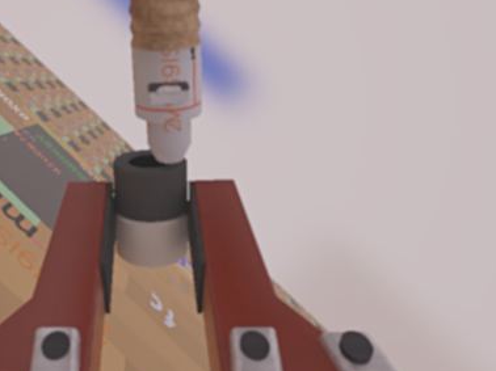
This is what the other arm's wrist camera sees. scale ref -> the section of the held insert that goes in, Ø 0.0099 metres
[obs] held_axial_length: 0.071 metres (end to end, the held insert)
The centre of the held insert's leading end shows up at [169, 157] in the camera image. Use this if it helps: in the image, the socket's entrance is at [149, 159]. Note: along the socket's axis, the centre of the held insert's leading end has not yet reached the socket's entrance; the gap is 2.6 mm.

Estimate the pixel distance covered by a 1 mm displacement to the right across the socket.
4.2

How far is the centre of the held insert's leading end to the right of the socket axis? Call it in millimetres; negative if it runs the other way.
+4.7

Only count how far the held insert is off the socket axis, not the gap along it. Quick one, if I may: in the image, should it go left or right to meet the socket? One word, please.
left

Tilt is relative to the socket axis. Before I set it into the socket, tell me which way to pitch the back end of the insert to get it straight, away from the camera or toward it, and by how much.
Away from the camera by 5°

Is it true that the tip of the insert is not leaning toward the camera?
Yes

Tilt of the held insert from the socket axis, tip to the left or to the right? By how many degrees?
1° right

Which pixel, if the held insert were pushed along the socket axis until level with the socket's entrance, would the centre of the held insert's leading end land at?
[170, 167]

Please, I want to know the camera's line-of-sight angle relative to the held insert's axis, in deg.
66

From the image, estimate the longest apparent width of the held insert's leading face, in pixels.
28

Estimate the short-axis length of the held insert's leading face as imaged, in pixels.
11

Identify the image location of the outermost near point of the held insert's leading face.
[170, 163]

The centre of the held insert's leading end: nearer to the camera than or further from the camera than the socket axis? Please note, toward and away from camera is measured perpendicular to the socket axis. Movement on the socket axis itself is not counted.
nearer

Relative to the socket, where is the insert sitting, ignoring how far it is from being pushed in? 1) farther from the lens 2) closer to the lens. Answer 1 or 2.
2

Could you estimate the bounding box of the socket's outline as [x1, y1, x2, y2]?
[128, 153, 171, 167]

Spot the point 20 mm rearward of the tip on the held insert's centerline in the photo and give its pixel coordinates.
[166, 71]
